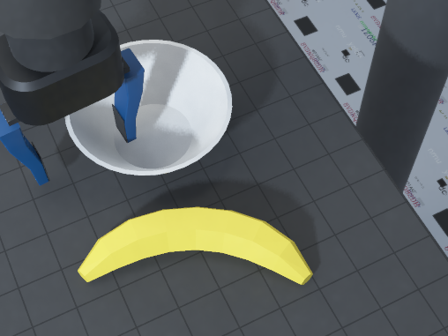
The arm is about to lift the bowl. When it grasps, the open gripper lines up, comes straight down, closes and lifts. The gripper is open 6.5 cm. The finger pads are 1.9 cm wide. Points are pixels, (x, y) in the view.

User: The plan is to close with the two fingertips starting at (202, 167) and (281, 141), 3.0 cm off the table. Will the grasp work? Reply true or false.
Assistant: false
